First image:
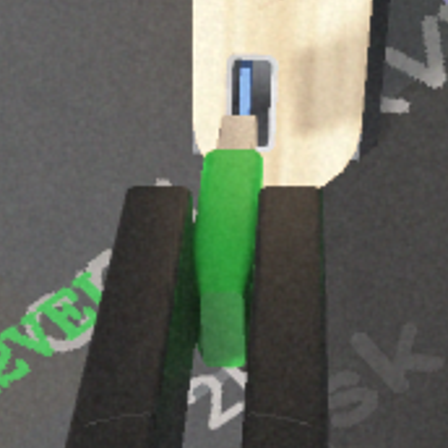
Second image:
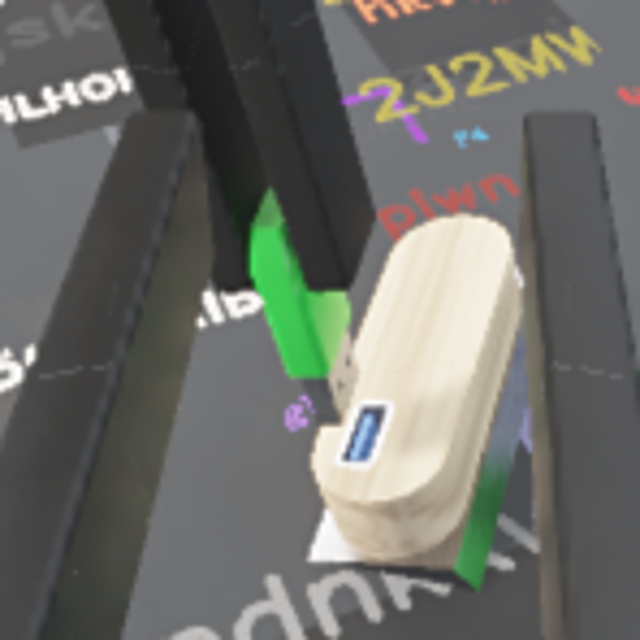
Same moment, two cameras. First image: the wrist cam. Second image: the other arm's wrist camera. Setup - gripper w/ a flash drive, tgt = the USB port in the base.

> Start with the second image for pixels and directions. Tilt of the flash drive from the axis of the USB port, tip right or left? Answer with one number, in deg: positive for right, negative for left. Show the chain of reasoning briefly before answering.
Tip at (339, 399)
30 mm back along its center line: (290, 255)
If it were straight, that would be at (290, 256)
The difference has a component of 0.0 px right
At about 6.85 px/mm, that's 0.0 / 6.85 = 0.0 mm
Its rear end leans asin(0.0 / 30) = 0° that way
Final answer: 0
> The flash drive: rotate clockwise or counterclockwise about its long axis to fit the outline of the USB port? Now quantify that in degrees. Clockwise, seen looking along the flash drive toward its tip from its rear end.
3° clockwise
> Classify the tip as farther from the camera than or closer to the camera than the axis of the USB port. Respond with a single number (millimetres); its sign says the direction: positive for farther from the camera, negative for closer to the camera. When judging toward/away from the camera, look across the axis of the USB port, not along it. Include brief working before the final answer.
The second image: tip at (339, 399), USB port at (365, 433)
The first image: tip at (239, 157), USB port at (251, 103)
Let g be the gap along the axis, d the offset away from the second image's camera, and s the offset to the right in the second image
s ≈ -2.1 mm
In the second image it looks 6.4 mm out along the axis: 0.72 g + 0.7 d = 6.4
In the first image it looks 6.9 mm out along the axis: 0.43 g - 0.76 d - 0.49 s = 6.9
Solving: g = 10.6 mm, d = -1.7 mm
Final answer: -1.7
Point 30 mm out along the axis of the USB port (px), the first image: (241, 215)
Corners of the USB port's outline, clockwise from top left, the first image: (232, 58), (272, 60), (268, 147), (230, 145)
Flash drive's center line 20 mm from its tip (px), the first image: (232, 236)
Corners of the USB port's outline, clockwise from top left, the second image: (361, 404), (390, 406), (369, 464), (339, 462)
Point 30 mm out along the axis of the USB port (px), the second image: (320, 298)
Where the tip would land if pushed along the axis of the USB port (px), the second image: (355, 445)
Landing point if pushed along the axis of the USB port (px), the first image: (243, 120)
